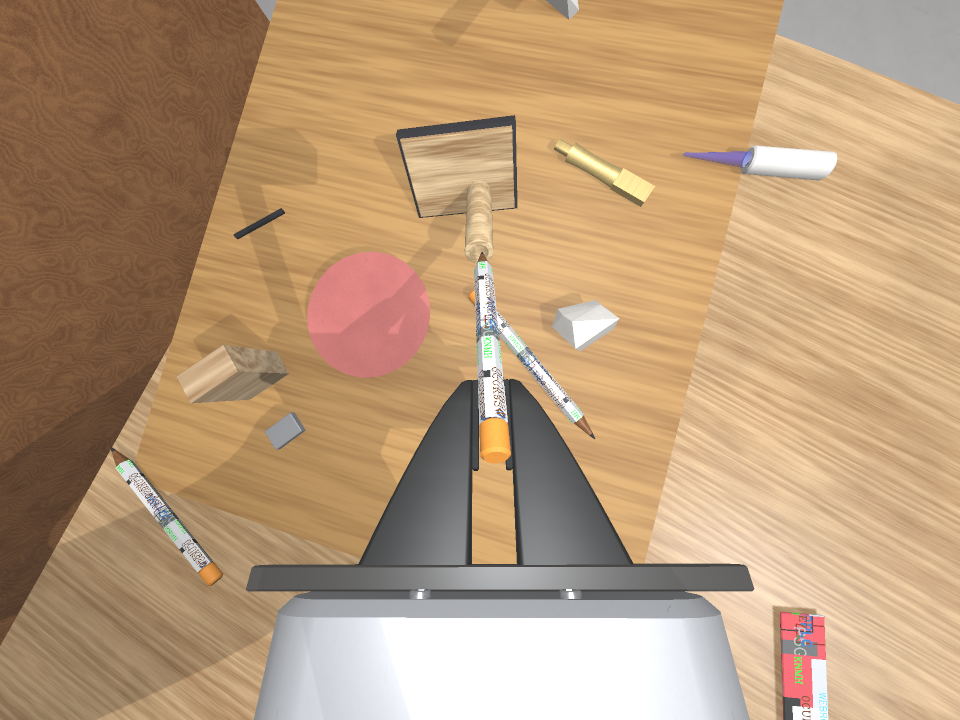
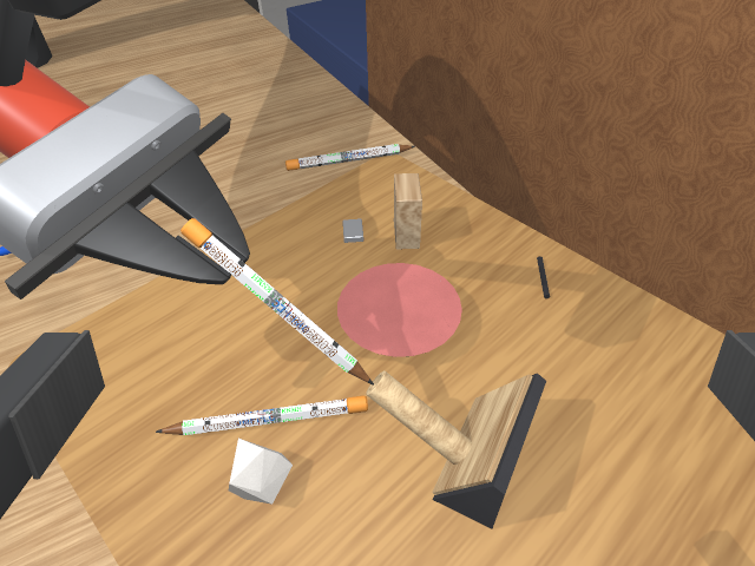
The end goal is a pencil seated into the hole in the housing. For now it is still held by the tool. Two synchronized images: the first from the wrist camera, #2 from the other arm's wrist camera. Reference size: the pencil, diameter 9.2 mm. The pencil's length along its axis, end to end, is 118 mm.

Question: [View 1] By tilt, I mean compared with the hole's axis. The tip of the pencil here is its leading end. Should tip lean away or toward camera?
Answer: toward
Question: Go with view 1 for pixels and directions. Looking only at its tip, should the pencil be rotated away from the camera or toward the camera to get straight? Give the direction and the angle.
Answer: Toward the camera, 9°
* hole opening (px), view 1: x=479, y=252
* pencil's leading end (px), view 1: x=482, y=252
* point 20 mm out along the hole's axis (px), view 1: x=478, y=278
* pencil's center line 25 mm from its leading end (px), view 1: x=483, y=279
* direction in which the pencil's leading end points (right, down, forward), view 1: [-0.03, -0.73, 0.69]
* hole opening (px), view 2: x=375, y=382
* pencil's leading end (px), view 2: x=373, y=384
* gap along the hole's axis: 0.2 mm
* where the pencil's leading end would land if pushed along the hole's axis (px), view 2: x=373, y=384
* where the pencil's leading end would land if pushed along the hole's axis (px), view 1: x=482, y=252
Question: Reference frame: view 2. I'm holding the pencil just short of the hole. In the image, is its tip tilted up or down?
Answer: Down
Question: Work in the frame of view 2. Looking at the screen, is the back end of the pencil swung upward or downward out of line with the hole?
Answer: upward
